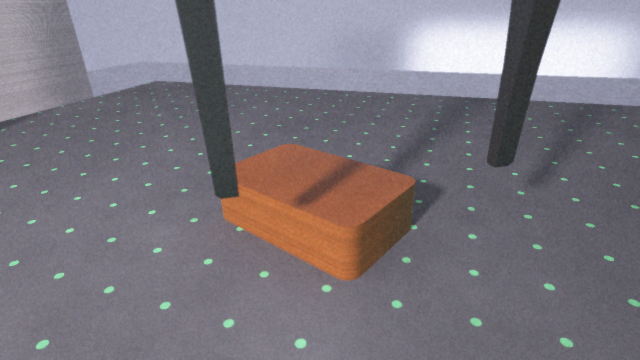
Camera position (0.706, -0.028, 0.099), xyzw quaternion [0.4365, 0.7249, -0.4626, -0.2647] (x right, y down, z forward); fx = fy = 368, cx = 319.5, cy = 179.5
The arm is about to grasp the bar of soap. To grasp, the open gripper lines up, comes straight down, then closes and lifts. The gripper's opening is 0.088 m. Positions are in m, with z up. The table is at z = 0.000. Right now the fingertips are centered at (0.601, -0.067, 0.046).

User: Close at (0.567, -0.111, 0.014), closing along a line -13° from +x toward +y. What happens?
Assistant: It's held firmly, and lifts cleanly.
